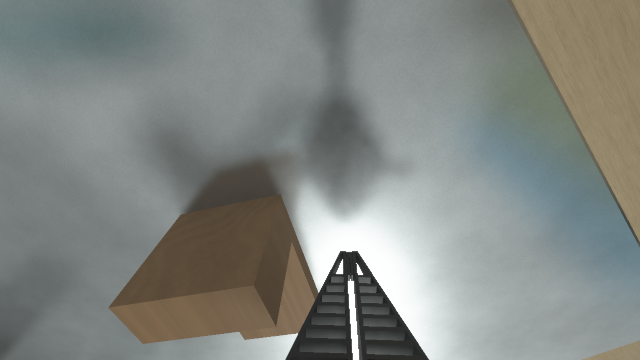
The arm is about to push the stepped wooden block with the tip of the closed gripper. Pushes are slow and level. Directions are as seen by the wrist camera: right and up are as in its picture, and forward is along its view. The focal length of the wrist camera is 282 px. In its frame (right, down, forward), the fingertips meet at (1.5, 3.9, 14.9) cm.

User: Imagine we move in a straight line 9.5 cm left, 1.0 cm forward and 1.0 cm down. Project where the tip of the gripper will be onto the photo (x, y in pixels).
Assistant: (178, 268)

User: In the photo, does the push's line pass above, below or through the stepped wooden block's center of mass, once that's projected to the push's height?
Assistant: Through it

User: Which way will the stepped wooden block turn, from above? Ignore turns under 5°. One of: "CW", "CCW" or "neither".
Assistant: neither
